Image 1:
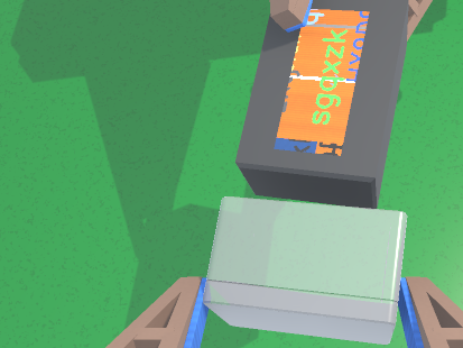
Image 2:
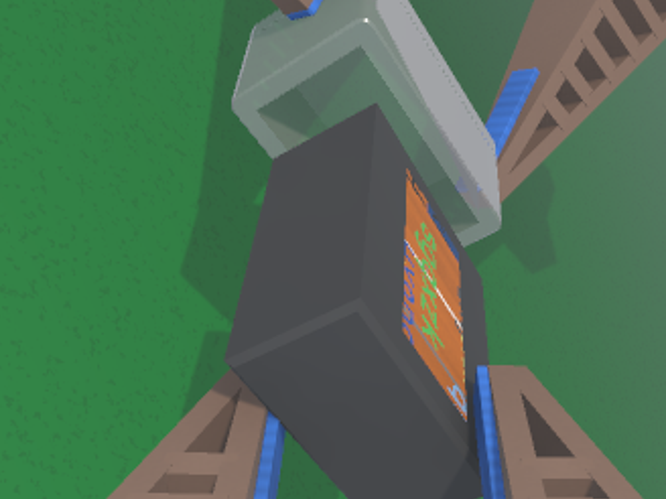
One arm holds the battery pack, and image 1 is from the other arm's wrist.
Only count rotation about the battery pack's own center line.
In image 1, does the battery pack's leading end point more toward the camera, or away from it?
Toward
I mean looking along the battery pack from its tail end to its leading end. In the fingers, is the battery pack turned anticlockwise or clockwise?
Anticlockwise
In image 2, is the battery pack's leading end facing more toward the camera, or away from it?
Away
